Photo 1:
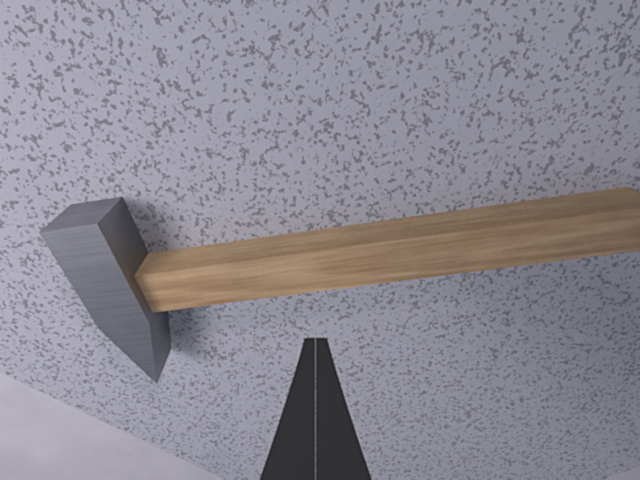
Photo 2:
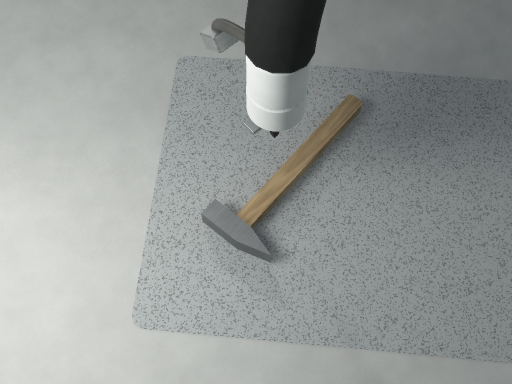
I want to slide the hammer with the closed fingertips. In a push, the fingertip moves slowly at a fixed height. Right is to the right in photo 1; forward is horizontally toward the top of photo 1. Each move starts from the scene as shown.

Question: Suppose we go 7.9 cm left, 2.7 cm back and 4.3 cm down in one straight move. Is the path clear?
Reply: Yes

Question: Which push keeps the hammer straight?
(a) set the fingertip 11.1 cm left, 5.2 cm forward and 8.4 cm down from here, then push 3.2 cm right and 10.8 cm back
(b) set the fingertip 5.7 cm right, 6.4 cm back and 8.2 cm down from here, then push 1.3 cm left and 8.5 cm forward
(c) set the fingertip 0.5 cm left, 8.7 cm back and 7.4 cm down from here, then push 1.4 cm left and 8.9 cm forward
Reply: (a)

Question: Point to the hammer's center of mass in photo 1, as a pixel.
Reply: (156, 279)
